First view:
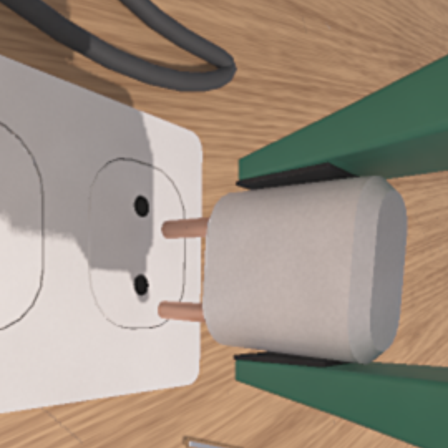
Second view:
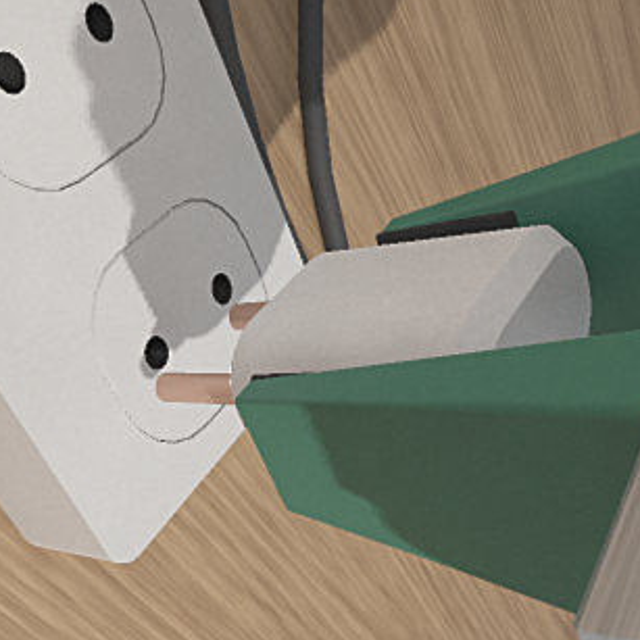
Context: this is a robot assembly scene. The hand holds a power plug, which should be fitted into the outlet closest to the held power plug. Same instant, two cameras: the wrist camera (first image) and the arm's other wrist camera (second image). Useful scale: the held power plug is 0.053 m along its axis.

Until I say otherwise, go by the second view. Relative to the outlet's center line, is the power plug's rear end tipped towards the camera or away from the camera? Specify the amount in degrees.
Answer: 3° towards
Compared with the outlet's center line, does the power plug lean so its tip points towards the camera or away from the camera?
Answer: Away
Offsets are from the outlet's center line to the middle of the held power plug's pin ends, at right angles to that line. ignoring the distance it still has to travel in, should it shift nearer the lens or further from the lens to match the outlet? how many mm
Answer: further from the lens, 4.0 mm
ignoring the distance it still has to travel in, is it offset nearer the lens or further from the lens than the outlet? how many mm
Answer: nearer the lens, 4.0 mm
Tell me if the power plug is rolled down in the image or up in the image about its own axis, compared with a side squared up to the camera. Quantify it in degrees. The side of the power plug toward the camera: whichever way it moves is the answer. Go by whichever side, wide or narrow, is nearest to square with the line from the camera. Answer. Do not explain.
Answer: 33° down
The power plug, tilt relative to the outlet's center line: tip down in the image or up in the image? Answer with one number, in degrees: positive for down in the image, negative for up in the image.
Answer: -2
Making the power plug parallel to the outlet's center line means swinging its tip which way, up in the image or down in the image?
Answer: Down
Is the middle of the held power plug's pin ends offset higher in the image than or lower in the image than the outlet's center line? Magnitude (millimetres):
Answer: 5.0 mm lower
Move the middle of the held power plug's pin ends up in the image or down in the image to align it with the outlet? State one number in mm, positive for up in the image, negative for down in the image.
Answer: +5.0
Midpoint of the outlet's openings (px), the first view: [141, 245]
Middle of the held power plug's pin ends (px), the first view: [164, 269]
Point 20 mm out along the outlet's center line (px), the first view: [205, 238]
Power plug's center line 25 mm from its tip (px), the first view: [251, 270]
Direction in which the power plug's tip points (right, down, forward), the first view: [-0.72, -0.09, 0.68]
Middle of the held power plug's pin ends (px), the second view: [201, 350]
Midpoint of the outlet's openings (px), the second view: [190, 319]
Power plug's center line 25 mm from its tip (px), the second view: [333, 348]
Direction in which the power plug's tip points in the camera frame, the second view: [-0.69, -0.07, 0.72]
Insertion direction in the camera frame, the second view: [-0.72, -0.04, 0.69]
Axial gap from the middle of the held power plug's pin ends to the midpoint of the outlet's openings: 5.5 mm
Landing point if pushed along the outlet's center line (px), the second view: [176, 352]
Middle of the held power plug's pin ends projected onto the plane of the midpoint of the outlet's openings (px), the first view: [148, 270]
